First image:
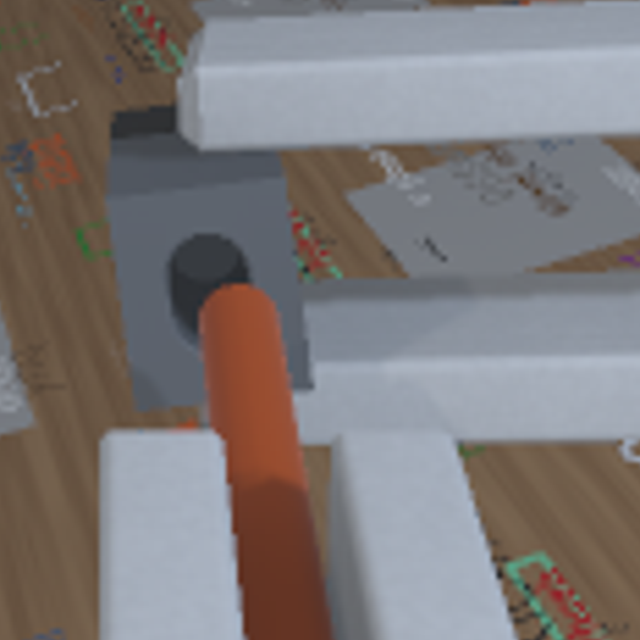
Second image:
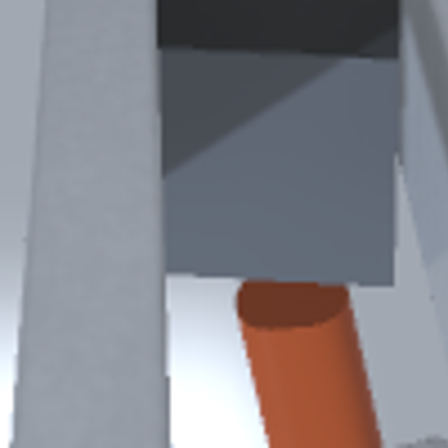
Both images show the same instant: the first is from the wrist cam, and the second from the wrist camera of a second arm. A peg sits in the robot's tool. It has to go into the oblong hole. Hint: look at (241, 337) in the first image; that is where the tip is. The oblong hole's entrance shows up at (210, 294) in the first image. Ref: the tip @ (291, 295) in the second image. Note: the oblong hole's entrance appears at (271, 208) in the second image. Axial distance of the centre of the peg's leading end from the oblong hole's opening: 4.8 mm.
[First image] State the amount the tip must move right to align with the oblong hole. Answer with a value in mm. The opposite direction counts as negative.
-1.6
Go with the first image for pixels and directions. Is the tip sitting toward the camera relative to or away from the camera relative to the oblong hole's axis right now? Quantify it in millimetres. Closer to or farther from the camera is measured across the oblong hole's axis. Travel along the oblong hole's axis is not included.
Away, 1.2 mm
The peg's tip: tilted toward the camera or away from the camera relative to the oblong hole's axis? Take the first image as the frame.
Toward
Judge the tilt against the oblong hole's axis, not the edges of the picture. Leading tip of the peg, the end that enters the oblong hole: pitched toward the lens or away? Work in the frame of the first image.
Toward the lens
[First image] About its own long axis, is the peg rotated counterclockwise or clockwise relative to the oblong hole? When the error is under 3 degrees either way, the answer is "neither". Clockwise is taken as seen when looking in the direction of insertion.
neither
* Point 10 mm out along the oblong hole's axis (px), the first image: (216, 353)
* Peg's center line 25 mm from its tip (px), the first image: (280, 629)
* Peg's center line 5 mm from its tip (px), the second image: (306, 363)
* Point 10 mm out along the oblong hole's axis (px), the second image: (271, 344)
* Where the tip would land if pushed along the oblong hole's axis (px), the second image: (291, 228)
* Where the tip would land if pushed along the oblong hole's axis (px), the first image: (237, 309)
